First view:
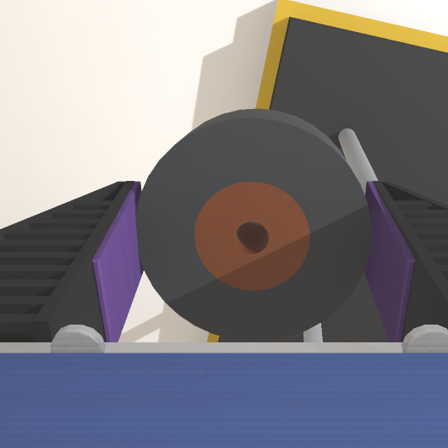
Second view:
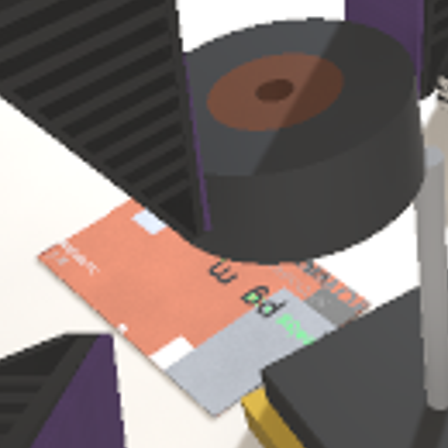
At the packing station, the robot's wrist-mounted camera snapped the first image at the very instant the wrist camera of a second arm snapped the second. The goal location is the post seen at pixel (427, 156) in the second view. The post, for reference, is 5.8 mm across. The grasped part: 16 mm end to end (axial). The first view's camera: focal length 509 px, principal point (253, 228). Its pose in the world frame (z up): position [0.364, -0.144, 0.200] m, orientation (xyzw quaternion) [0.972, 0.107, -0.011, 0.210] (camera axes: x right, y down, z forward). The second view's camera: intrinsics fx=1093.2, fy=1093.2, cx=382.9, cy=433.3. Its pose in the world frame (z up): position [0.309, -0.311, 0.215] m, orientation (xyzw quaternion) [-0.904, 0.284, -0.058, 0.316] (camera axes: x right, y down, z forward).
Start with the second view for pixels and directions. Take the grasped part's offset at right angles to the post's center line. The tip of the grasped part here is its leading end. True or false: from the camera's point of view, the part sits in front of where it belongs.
True
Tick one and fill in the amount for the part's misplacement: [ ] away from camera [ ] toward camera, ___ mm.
Toward camera, 15.1 mm
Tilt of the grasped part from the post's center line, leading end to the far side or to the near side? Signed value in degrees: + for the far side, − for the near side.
-4
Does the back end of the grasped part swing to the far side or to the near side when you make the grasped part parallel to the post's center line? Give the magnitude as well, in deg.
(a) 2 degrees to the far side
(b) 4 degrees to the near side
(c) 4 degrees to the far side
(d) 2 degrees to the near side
b
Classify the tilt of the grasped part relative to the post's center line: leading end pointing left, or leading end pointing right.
right
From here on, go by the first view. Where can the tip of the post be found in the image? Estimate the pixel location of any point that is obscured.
(377, 209)
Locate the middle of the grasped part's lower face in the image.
(256, 211)
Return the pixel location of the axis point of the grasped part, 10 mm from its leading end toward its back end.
(253, 226)
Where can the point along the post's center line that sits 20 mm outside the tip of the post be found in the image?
(394, 249)
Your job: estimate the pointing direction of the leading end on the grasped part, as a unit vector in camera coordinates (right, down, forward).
[0.06, -0.32, 0.95]
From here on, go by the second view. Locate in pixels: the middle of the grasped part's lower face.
(296, 182)
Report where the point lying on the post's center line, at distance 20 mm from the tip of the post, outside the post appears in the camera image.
(422, 55)
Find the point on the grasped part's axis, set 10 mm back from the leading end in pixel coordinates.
(283, 127)
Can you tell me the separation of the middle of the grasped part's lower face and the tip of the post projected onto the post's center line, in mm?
9.9
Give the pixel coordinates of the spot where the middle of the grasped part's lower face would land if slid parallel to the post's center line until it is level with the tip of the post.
(304, 228)
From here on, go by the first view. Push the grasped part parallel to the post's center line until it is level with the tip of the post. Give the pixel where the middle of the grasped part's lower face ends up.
(259, 194)
